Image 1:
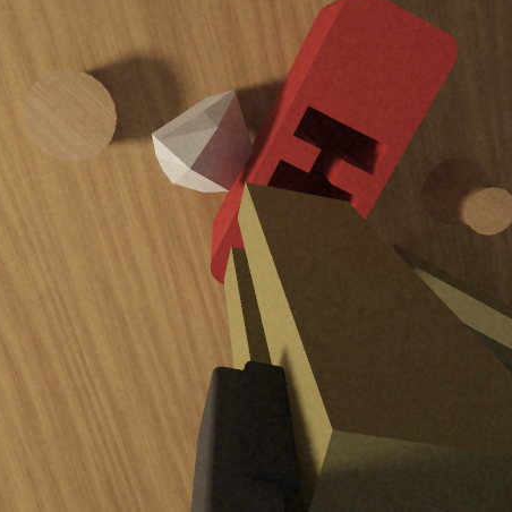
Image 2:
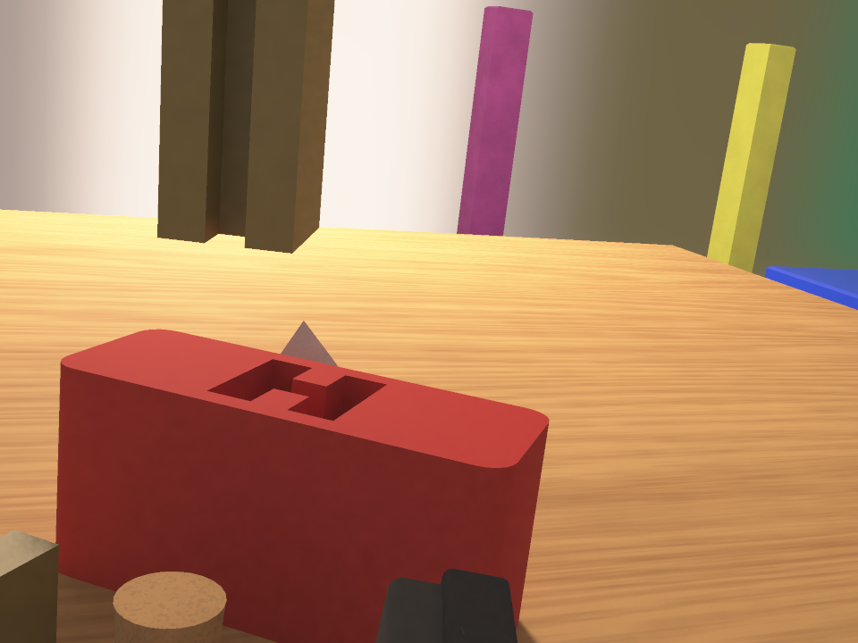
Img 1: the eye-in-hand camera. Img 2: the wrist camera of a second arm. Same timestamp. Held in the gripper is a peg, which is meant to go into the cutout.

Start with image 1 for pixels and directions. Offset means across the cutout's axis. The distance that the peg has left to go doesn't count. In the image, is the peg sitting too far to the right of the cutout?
No

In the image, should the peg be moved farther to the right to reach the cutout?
Yes

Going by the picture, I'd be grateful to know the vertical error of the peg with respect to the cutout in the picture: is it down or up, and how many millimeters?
Down, 20.4 mm

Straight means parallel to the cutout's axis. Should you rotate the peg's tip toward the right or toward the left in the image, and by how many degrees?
Toward the right, 2°

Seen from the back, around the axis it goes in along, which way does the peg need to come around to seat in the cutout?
Clockwise
